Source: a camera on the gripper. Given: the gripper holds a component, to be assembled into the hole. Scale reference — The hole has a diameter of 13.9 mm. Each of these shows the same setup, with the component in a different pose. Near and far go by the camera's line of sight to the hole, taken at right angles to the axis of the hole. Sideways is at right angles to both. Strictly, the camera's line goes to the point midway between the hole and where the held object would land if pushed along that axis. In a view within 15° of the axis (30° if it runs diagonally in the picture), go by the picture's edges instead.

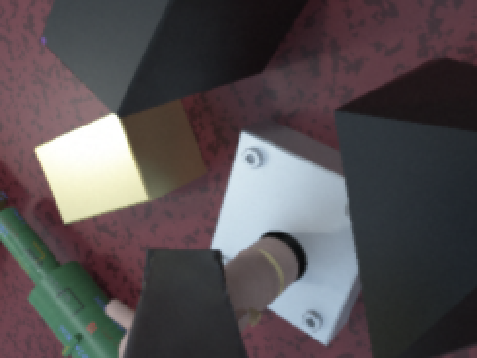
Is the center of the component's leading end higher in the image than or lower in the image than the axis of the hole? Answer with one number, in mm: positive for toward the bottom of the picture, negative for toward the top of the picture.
0.0

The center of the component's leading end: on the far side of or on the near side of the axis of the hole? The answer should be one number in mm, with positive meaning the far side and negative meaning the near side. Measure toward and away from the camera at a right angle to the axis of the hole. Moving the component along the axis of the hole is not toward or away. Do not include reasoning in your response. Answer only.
0.0

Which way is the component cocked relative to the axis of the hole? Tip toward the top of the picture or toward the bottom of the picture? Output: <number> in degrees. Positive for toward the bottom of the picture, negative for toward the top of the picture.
0.0

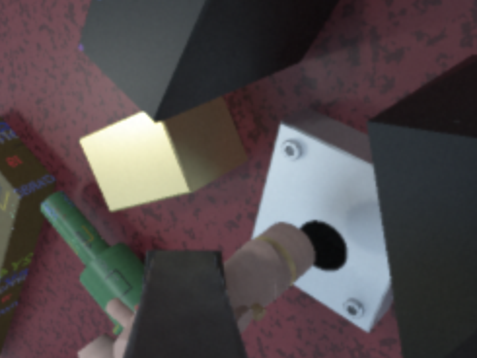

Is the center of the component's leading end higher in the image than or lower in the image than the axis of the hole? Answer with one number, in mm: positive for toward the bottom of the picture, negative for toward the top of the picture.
-4.7

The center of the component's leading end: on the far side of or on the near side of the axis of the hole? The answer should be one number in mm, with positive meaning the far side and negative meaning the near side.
-3.9

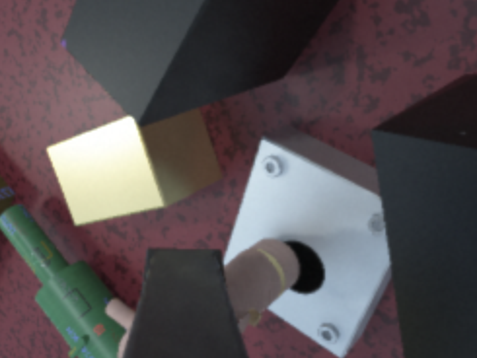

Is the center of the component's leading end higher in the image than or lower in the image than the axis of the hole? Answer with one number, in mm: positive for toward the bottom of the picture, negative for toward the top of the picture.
-4.5

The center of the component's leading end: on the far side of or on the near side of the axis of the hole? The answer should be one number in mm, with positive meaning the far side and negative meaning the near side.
2.4

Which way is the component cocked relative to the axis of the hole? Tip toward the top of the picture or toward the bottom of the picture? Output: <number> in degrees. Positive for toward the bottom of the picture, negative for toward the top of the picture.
0.0

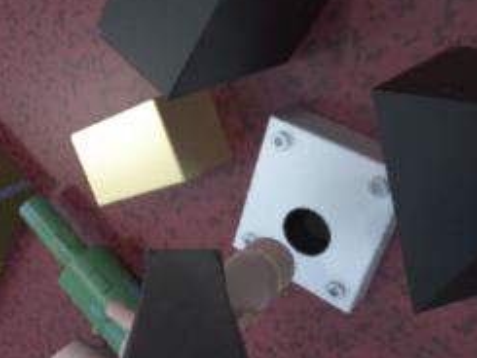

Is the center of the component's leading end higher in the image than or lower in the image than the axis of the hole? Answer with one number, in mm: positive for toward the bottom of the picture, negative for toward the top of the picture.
0.0

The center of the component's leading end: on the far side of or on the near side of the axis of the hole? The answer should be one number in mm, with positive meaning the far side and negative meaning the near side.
0.1

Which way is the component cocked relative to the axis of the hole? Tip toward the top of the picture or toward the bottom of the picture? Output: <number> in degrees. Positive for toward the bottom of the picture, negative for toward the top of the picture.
-0.4

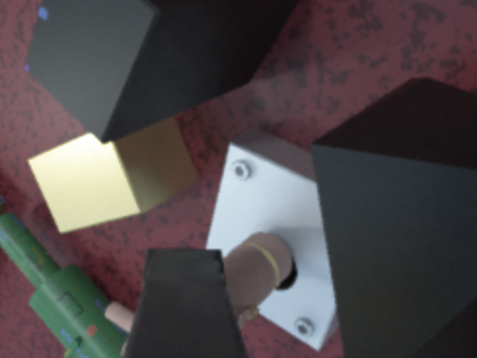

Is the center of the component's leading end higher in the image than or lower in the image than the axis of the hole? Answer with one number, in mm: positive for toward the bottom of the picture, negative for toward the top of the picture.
-2.6

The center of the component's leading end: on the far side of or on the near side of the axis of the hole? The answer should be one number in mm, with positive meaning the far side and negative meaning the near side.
-3.5

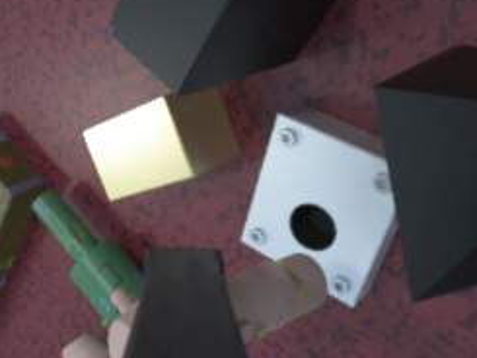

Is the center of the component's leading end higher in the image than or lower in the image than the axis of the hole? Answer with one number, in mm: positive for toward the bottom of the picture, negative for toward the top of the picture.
9.2

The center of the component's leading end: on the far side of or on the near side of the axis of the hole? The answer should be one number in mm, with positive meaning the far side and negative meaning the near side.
-7.1

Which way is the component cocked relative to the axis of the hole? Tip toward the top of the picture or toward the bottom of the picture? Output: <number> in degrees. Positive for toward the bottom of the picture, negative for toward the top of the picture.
13.6

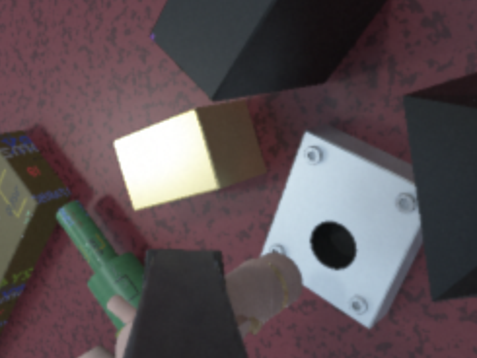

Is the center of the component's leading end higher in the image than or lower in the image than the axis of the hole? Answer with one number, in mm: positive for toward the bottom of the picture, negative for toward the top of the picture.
0.0

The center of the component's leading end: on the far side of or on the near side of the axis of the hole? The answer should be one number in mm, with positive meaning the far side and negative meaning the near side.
0.0

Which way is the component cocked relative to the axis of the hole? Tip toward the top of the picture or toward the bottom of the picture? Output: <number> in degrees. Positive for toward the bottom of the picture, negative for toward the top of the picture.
0.2

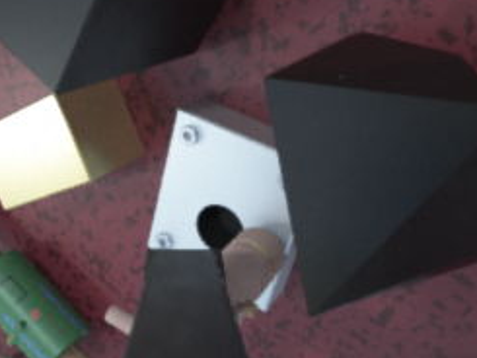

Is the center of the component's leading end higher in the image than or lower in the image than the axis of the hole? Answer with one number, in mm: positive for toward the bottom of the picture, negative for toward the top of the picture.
11.3

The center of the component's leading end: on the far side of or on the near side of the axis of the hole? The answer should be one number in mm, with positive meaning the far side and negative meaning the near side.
-7.0

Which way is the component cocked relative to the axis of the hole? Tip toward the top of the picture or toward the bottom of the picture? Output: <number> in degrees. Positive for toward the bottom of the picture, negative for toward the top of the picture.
-1.9
